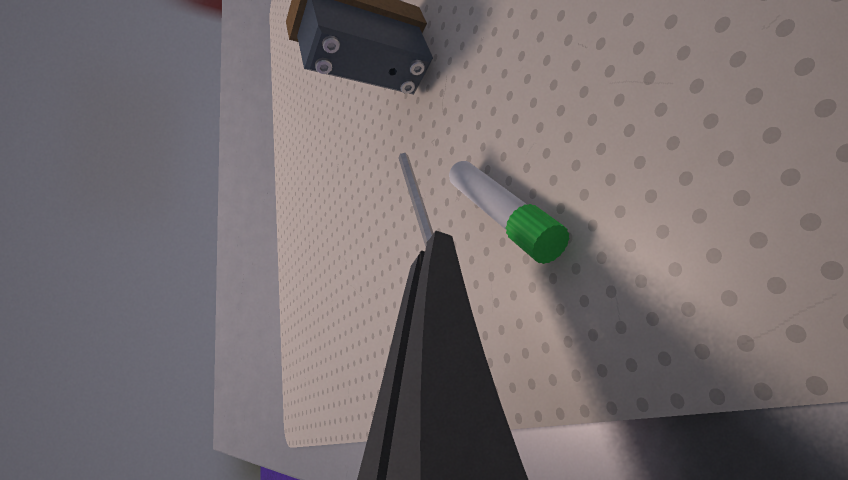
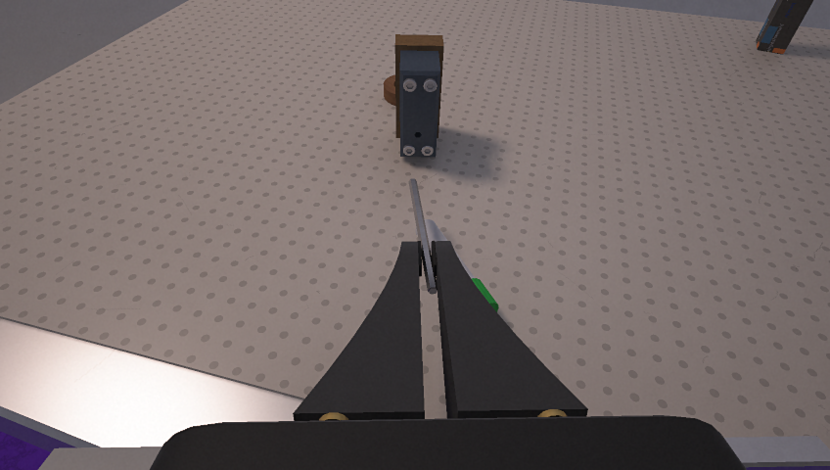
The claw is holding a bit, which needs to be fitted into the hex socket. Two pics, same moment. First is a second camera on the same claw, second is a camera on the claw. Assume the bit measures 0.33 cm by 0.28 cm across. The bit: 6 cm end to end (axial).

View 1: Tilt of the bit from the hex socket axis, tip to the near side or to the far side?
Far side

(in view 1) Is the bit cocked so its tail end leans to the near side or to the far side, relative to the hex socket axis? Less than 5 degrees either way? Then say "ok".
Near side

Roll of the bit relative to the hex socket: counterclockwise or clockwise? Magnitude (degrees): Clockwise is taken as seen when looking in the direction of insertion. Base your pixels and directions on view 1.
Can't tell exactly from this view: somewhere between 12 degrees clockwise and 20 degrees counterclockwise. I'd look again from closer, or from another side.
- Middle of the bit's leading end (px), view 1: (403, 156)
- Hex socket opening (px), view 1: (392, 71)
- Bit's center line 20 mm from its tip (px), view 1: (416, 198)
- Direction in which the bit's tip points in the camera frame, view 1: [-0.23, -0.73, 0.65]
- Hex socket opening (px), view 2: (418, 134)
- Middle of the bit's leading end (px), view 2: (412, 181)
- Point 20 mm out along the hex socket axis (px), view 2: (418, 159)
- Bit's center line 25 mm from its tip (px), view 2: (419, 219)
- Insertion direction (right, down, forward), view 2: [-0.02, -0.69, 0.72]
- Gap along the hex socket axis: 4.3 cm
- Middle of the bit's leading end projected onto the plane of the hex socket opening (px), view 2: (411, 124)
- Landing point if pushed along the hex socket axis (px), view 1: (375, 74)
